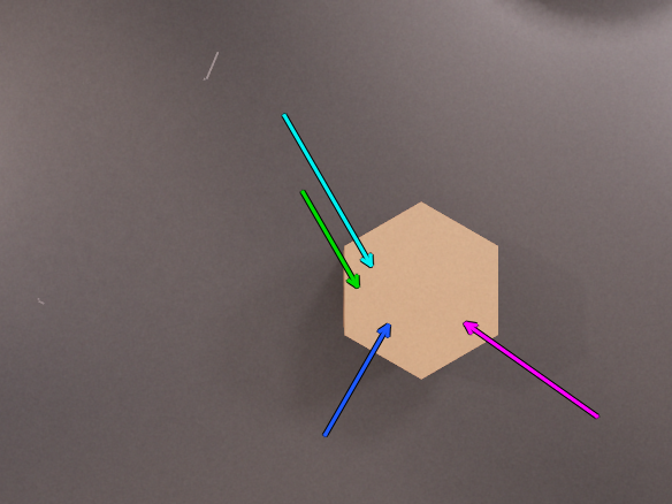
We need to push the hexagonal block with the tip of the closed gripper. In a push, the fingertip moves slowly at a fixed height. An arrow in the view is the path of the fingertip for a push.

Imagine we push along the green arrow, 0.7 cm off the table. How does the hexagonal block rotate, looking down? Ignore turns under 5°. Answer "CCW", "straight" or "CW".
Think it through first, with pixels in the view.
The push goes from (302, 191) to (357, 286).
In the view, it goes mostly down.
The center of mass is at (413, 289).
The push's line passes left of the center of mass.
Pushing down, left of the center of mass, turns it counterclockwise.
Answer: CCW
